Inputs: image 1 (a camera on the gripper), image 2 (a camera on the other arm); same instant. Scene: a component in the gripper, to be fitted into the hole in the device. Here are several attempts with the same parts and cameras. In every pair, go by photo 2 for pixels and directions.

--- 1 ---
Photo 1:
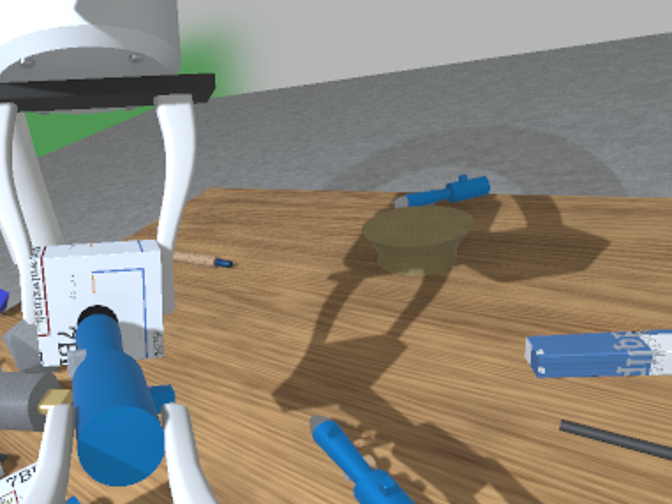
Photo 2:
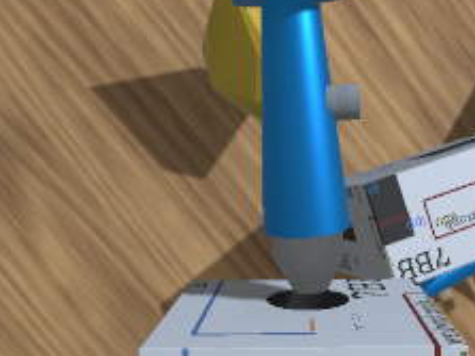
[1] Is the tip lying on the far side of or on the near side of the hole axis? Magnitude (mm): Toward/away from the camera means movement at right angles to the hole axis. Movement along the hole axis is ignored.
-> near side, 0.2 mm
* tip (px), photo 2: (311, 287)
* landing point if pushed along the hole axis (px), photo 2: (311, 299)

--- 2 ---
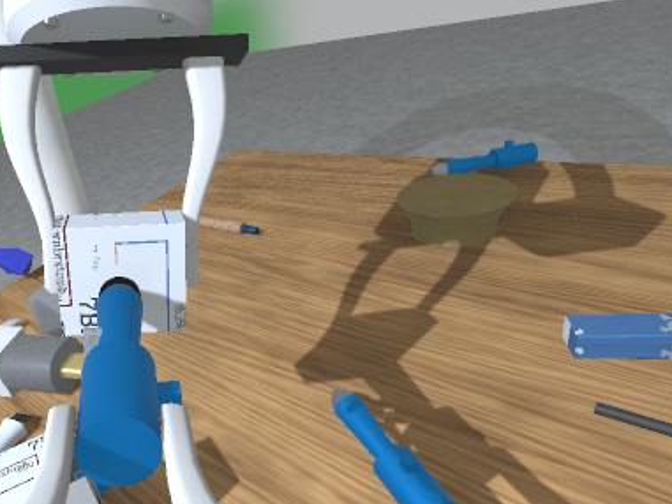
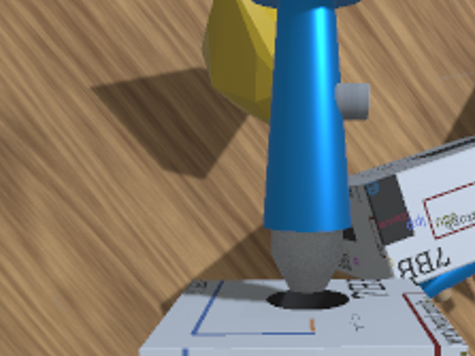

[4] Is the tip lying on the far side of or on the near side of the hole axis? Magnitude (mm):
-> near side, 1.9 mm
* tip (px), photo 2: (307, 288)
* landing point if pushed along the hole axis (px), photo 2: (307, 301)
